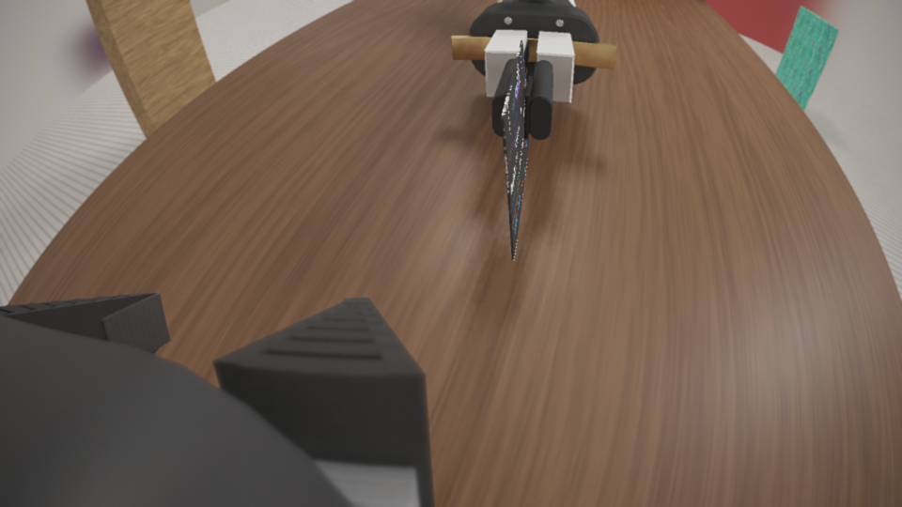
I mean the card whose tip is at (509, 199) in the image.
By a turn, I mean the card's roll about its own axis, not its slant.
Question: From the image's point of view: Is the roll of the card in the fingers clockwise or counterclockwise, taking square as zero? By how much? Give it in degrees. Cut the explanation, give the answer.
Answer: Counterclockwise, 4°
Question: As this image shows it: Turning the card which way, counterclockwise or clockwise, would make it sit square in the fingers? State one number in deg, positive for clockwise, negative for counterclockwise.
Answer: +4
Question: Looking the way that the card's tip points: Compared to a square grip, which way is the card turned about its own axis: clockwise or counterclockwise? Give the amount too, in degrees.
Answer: Clockwise, 4°
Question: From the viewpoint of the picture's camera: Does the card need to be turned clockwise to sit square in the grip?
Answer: Yes
